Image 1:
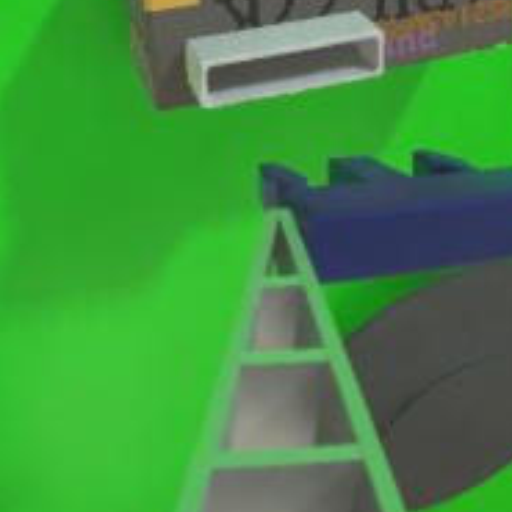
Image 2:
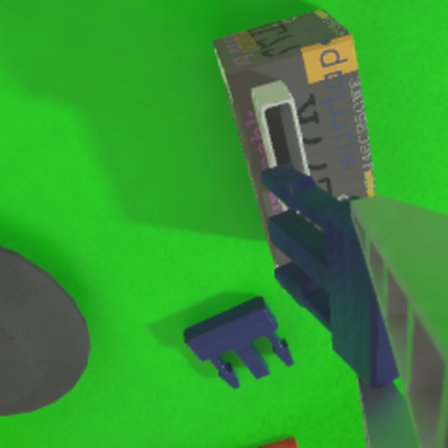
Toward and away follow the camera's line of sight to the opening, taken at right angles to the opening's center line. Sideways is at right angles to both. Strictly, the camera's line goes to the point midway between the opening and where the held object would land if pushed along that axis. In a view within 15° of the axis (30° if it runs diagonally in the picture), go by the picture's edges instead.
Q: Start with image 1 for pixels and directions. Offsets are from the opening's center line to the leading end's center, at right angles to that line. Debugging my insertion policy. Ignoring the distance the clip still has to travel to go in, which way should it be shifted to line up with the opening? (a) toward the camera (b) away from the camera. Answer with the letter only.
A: a

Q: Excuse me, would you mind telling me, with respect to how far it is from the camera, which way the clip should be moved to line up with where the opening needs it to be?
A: Nearer the camera

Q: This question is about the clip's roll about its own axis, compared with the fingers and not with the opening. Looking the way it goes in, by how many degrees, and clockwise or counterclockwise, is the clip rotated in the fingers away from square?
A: It's rotated 2° counterclockwise away from square.

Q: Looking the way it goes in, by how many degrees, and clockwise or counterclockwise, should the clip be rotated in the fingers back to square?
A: It should be rotated 2° clockwise back to square.

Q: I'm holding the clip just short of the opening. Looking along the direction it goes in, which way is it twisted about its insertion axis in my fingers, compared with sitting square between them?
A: Counterclockwise

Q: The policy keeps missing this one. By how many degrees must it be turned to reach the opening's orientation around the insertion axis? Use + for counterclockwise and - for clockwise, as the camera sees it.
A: 6°

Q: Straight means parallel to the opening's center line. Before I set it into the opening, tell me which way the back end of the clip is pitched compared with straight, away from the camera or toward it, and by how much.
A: Toward the camera by 18°

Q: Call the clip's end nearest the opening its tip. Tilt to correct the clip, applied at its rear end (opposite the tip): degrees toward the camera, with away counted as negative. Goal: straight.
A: -18°
